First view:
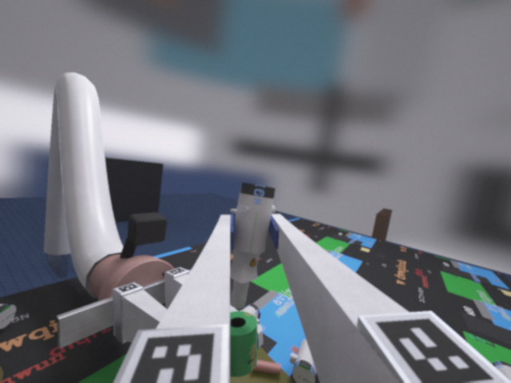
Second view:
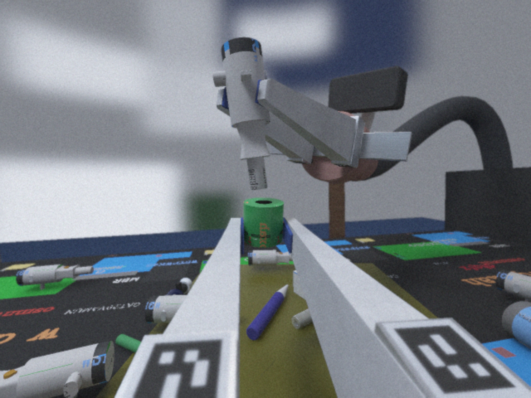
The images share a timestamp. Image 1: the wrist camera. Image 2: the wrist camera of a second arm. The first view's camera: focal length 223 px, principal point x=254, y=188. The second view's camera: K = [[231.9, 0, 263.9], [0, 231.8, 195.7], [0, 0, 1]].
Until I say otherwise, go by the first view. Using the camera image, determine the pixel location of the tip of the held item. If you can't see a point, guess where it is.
x=237, y=304
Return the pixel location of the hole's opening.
x=237, y=322
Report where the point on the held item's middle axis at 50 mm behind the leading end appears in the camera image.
x=251, y=227
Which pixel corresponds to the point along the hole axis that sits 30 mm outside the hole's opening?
x=237, y=274
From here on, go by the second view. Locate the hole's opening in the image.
x=263, y=202
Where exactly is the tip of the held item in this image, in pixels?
x=259, y=188
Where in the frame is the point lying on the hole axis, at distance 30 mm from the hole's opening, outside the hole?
x=264, y=151
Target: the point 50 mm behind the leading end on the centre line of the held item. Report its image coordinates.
x=247, y=100
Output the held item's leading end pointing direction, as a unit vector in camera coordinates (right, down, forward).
[0.12, 0.99, 0.11]
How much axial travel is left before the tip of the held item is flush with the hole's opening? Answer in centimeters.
0.87 cm
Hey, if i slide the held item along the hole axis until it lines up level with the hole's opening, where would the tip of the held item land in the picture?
x=258, y=203
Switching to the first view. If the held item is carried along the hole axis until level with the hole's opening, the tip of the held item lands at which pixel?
x=237, y=317
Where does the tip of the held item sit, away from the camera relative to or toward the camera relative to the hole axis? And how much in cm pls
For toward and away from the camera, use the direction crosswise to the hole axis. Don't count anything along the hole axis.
away, 0.44 cm
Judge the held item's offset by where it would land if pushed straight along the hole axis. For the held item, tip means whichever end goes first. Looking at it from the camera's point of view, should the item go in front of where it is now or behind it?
front
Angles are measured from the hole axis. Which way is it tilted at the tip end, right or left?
left
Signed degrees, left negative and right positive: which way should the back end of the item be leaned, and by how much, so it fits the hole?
-10°
